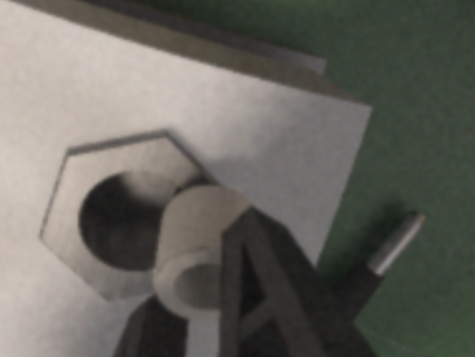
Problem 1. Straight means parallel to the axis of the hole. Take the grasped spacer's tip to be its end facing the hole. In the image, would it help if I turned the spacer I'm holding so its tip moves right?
No
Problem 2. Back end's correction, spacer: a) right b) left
a
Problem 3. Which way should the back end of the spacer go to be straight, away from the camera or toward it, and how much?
Toward the camera, 12 degrees.
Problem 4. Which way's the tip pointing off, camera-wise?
Toward the camera.
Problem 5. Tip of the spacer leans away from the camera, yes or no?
No
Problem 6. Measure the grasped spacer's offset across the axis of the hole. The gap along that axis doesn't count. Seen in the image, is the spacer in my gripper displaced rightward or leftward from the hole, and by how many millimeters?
Rightward, 10.9 mm
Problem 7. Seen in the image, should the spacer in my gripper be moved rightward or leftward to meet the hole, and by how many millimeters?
Leftward, 10.9 mm
